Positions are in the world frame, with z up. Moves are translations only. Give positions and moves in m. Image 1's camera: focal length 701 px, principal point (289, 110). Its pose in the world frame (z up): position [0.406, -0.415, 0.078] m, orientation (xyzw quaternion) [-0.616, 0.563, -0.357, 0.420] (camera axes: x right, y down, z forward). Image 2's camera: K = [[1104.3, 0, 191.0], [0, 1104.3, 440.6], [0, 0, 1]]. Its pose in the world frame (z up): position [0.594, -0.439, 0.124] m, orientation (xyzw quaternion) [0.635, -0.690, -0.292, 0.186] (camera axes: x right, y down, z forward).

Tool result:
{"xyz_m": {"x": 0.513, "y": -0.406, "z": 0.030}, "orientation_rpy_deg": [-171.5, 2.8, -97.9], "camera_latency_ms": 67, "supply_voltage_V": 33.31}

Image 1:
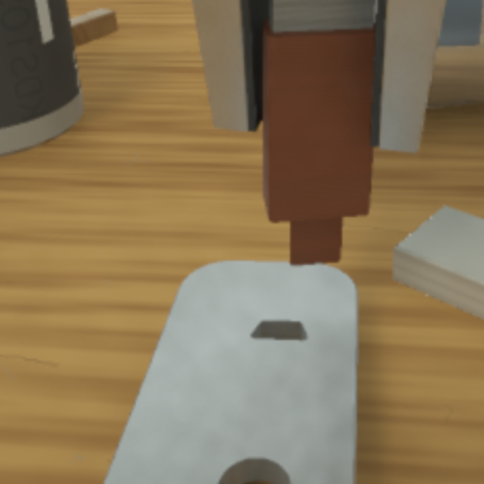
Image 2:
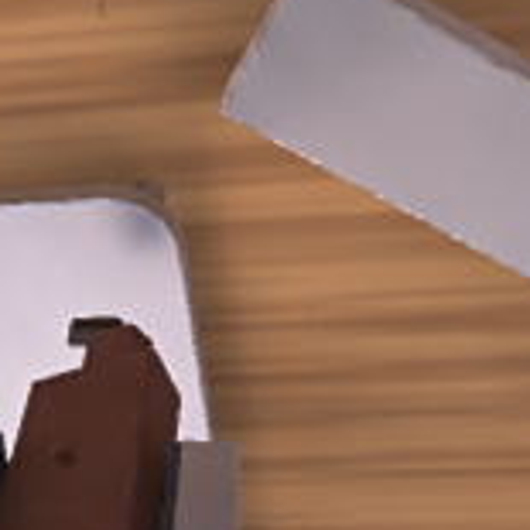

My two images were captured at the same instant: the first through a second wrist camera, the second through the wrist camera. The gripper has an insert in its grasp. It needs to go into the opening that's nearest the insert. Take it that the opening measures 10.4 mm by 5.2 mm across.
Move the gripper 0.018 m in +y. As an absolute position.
{"x": 0.513, "y": -0.388, "z": 0.030}
